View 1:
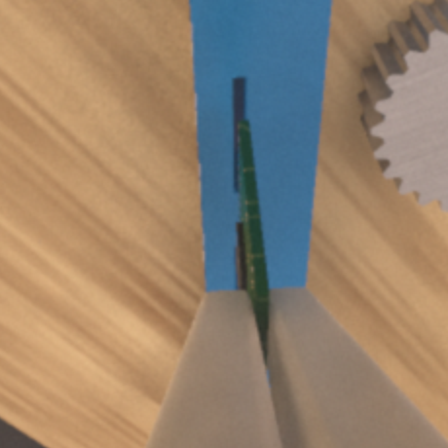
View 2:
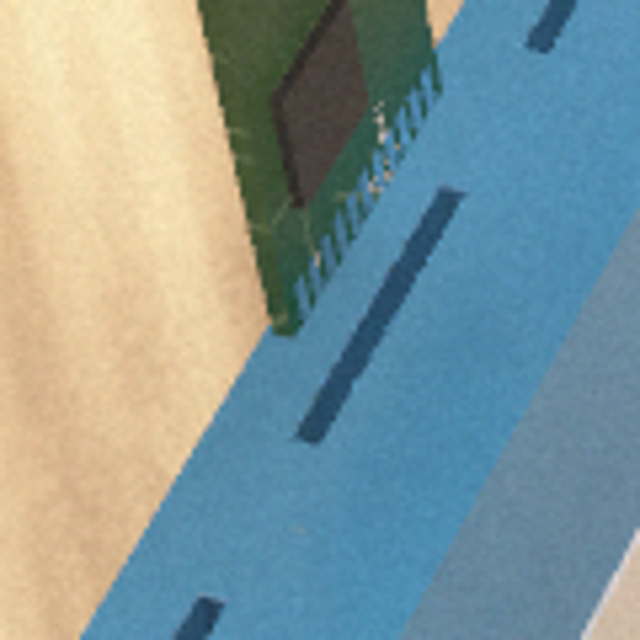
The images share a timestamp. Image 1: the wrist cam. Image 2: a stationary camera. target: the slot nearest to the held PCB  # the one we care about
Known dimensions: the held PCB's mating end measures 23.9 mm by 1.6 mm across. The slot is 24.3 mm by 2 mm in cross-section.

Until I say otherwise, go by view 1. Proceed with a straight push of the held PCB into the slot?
Yes. It's lined up and straight, so slide it straight in.
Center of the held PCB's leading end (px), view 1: x=243, y=180
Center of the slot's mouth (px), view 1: x=239, y=139
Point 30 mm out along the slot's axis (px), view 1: x=253, y=277
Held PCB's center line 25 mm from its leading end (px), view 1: x=256, y=307
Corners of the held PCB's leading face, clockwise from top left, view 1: x=238, y=119, x=249, y=119, x=248, y=232, x=239, y=233
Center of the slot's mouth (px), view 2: x=380, y=311
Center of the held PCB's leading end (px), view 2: x=359, y=212
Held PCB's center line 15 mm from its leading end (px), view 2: x=327, y=56
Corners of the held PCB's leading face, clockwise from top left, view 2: x=422, y=87, x=443, y=92, x=294, y=341, x=273, y=336
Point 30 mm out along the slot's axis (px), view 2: x=316, y=4
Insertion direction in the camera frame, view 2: [0.10, 0.65, 0.75]
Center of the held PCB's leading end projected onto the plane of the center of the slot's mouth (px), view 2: x=380, y=311
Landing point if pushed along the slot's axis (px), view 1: x=239, y=139
